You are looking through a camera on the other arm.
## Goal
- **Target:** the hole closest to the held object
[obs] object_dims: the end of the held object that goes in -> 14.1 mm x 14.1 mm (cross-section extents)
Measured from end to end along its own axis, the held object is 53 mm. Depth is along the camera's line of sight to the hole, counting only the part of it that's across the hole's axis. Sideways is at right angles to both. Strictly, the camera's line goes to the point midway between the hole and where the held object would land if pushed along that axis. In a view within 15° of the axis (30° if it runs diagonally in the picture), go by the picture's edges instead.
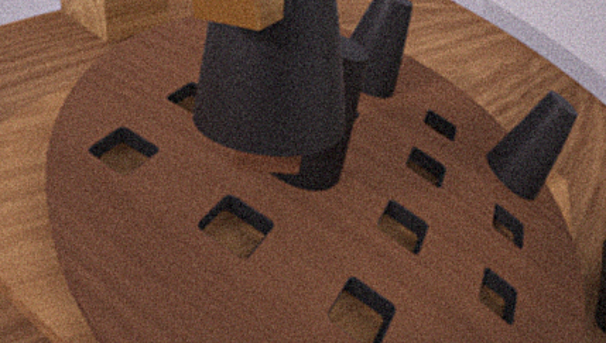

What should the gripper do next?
Tilt the held object's back end 12° right and 4° towards the camera, pivoting on its tip. Twist it 28° clockwise, as seen from its back end. Shift the held object 0.8 mm left and 2.6 mm away from the camera. Then slide it straight in.

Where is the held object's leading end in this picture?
(266, 153)

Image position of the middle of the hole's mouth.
(236, 224)

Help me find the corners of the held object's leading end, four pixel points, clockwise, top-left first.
(238, 135), (294, 139), (297, 174), (234, 169)

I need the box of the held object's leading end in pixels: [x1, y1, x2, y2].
[234, 135, 297, 174]

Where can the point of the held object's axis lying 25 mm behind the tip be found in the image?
(273, 48)

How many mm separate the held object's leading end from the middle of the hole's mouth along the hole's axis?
29.9 mm

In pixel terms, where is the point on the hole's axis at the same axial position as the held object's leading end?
(265, 145)

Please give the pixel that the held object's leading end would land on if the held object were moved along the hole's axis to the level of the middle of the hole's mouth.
(237, 232)
